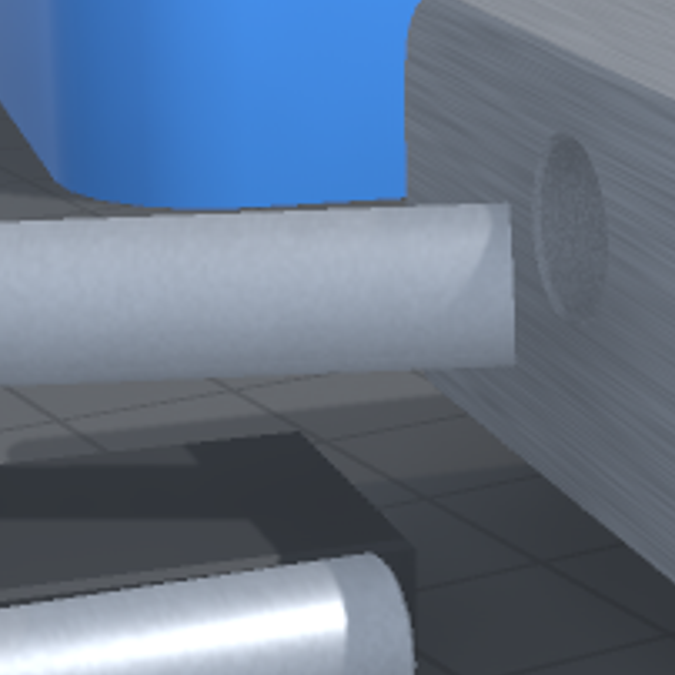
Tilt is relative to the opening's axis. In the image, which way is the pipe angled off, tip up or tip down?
Tip down

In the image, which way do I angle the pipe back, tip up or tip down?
Tip up

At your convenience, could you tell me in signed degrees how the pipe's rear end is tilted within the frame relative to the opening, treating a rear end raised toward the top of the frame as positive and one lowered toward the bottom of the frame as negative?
+3°

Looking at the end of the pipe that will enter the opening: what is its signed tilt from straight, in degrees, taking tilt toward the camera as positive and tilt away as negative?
20°

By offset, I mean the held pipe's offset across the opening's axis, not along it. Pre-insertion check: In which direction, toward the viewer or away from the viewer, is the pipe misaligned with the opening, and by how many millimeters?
Toward the viewer, 1 mm

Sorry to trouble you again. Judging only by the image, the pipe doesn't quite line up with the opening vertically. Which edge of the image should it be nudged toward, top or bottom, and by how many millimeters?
Top, 4 mm

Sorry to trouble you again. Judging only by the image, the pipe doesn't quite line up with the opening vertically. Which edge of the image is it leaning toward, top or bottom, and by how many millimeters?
Bottom, 4 mm
